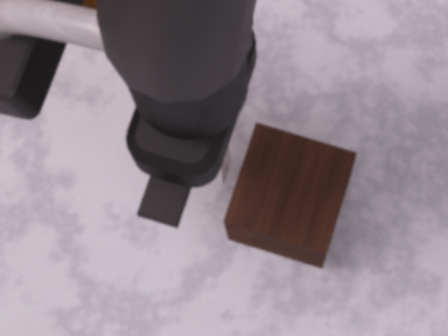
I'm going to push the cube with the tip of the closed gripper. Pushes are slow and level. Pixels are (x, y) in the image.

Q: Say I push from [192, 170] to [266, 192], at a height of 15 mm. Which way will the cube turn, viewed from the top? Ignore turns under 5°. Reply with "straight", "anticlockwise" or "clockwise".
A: straight
